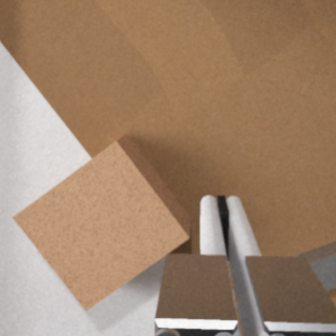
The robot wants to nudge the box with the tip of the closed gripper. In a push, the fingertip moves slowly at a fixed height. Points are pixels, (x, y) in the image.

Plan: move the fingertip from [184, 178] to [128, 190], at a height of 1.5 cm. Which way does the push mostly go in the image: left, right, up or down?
left

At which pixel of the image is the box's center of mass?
[107, 217]

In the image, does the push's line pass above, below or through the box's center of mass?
Above it

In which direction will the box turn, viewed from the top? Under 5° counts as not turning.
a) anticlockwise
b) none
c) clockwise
a
